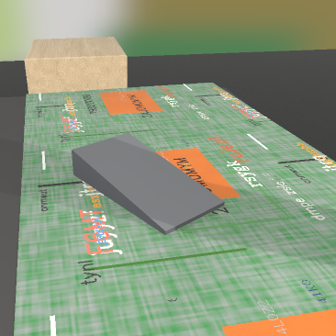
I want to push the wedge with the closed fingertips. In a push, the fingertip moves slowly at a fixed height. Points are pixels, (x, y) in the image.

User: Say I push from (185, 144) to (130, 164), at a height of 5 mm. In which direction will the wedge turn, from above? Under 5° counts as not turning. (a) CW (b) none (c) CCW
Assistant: c
